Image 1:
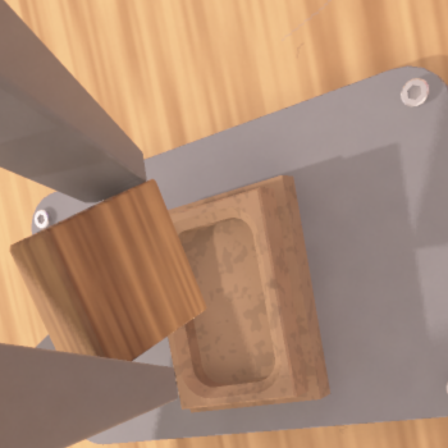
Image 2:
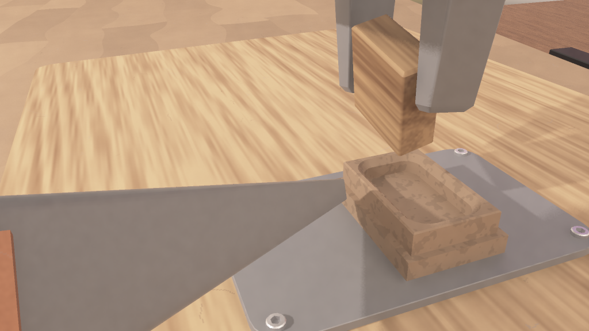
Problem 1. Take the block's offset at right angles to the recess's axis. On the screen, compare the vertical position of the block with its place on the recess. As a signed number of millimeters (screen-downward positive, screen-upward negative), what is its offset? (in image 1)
-12 mm
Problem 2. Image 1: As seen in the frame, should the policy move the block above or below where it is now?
Below
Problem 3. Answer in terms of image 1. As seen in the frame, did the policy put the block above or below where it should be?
Above
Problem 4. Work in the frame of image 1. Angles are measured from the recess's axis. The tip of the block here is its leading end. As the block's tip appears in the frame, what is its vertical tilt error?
Tip tilted up
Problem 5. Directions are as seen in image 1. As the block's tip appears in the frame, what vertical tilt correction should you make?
Tip tilted down
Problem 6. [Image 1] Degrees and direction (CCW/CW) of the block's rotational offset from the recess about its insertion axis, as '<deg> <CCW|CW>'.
3 CCW
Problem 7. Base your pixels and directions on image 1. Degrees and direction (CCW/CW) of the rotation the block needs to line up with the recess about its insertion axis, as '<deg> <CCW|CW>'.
3 CW
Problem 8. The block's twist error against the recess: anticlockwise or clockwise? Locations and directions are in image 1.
The twist error is anticlockwise.
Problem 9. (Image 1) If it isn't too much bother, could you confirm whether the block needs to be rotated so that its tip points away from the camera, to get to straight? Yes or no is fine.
Yes
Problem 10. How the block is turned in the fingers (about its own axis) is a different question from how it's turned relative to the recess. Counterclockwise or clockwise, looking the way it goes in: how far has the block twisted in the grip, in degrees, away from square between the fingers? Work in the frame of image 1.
clockwise, 5 degrees
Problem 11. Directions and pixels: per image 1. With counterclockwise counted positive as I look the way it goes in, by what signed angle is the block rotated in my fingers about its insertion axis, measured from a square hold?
-5°
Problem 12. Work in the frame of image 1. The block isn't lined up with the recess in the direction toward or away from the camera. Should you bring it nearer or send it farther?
Nearer
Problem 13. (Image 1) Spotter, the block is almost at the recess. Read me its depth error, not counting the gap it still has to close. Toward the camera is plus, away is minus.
-2 mm
